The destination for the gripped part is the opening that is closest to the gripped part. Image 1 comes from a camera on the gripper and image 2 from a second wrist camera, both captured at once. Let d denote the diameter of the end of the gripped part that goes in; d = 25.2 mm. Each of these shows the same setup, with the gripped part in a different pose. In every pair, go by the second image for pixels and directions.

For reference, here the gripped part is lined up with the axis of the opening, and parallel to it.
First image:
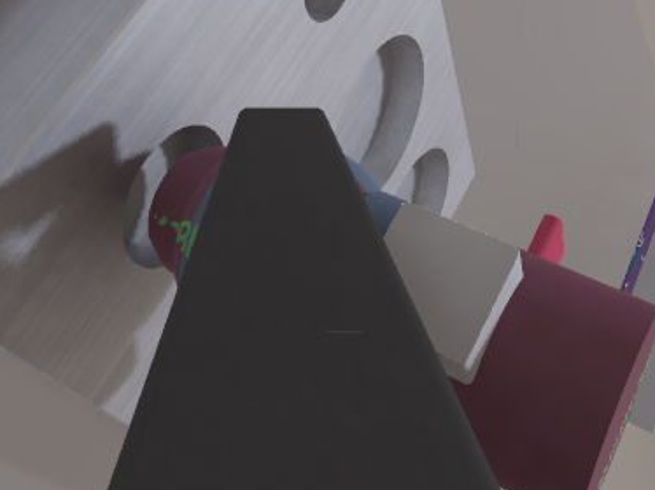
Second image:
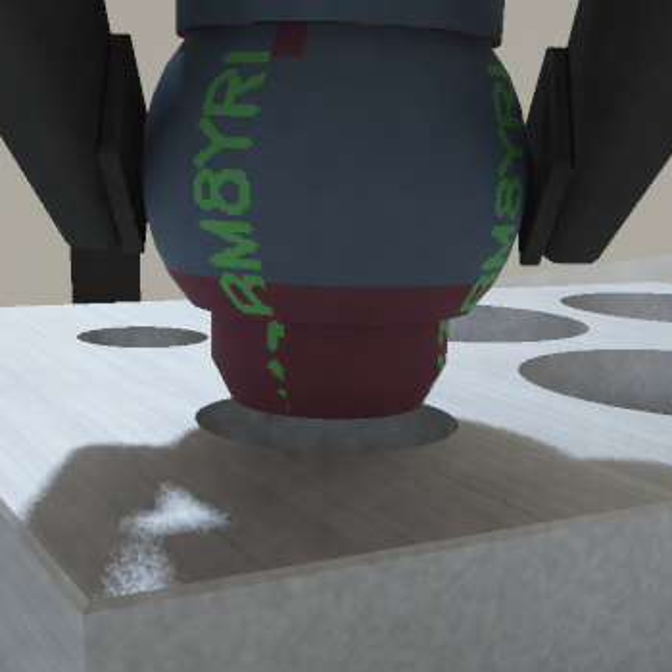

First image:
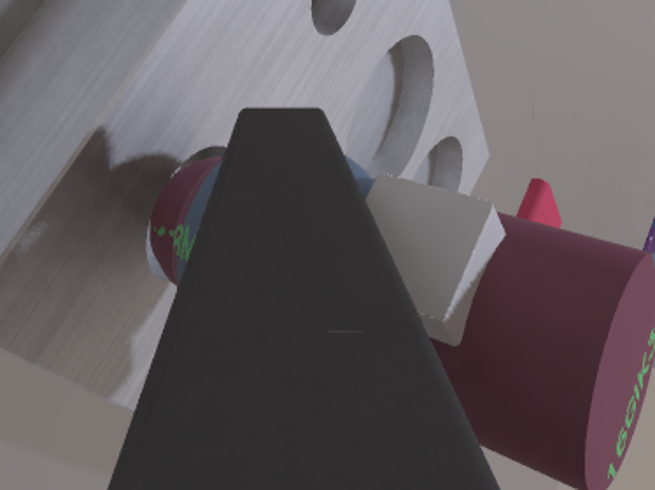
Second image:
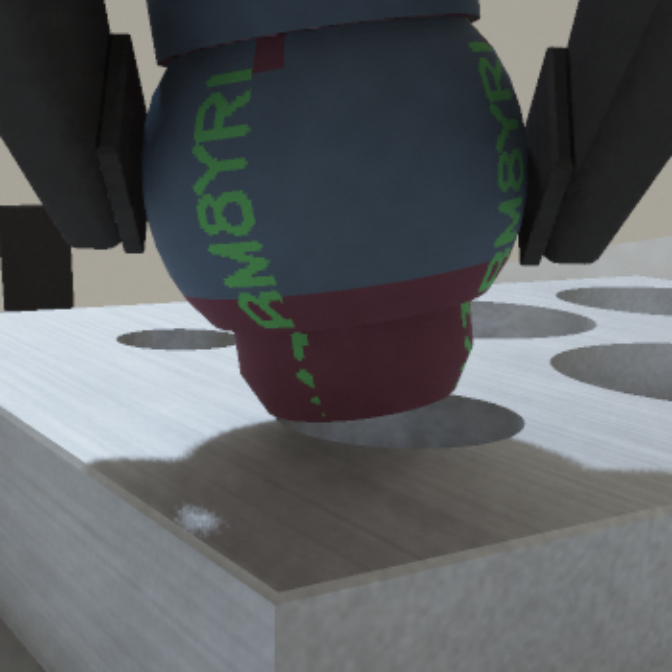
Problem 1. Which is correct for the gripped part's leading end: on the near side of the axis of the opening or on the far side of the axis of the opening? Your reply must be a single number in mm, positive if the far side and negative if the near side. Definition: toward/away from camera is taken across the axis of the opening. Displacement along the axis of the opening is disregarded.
-6
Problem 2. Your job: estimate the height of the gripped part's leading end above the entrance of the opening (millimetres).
4 mm
